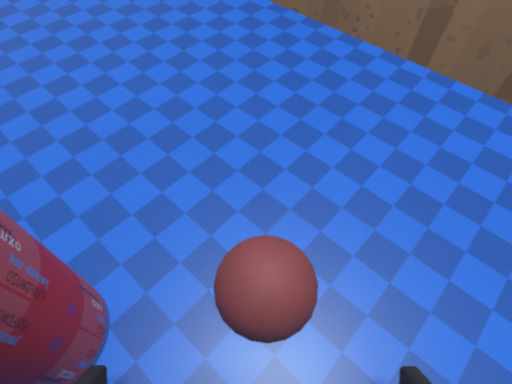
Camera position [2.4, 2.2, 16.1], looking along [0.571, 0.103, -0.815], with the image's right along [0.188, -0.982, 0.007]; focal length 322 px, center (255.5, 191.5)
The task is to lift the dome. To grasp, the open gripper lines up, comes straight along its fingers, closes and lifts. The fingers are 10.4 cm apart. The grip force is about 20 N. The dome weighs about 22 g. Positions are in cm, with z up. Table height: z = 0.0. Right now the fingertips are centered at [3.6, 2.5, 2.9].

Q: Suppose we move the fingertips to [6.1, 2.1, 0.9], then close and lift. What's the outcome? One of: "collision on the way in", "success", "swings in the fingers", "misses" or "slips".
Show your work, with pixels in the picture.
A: Open fingertips: [156, 322] and [387, 323]
Their height above the table: 0.9 cm
Way in: clear.
The fingers overlap it by 0.7 cm from their tips.
They meet a corner or a slope.
That's too steep for friction to hold.
Answer: slips

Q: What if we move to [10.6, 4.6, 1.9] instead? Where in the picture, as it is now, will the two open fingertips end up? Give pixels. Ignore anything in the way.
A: [138, 216] and [341, 217]

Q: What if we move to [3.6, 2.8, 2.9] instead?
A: [98, 374] and [389, 375]
